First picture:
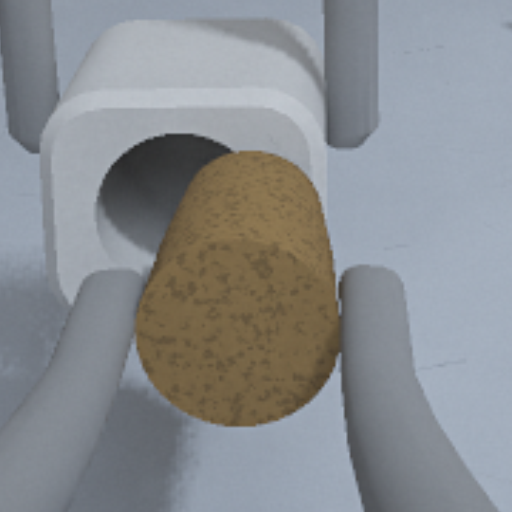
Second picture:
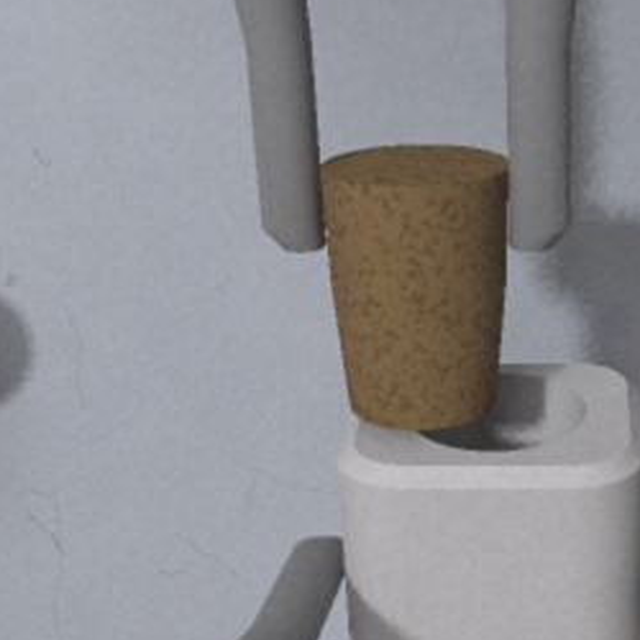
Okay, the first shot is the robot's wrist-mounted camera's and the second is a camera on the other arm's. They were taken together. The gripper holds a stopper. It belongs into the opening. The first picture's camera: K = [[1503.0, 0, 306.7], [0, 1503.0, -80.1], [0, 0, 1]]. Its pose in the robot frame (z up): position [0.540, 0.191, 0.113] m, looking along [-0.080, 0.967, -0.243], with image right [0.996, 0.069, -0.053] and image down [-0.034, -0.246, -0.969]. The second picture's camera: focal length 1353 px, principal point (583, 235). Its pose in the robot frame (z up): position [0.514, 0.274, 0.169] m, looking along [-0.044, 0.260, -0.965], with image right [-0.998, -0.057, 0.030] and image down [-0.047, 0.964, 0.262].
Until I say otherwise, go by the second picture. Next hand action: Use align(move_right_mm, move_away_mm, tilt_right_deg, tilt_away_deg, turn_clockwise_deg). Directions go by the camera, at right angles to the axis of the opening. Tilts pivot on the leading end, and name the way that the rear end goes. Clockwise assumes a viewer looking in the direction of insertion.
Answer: align(6.8, -0.5, 0, -2, 0)
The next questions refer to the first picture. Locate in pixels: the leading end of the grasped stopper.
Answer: (251, 217)
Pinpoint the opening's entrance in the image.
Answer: (181, 215)
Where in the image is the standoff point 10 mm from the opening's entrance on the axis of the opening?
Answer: (170, 258)
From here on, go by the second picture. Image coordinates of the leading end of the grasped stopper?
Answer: (423, 400)
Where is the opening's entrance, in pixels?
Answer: (497, 410)
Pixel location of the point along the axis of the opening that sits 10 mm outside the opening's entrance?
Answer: (495, 310)
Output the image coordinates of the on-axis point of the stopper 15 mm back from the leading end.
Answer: (418, 244)
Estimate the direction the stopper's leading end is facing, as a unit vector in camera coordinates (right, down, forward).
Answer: [0.00, 0.96, 0.28]
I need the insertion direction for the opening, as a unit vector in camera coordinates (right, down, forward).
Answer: [0.00, 0.95, 0.32]
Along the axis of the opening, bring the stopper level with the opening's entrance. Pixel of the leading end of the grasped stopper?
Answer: (423, 411)
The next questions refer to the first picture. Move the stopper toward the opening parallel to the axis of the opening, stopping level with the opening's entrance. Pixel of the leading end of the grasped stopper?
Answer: (252, 212)
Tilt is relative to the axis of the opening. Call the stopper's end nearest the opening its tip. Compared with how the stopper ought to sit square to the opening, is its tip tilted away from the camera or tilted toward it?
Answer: Toward it
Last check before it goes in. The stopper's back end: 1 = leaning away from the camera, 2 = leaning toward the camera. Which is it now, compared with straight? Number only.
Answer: 1
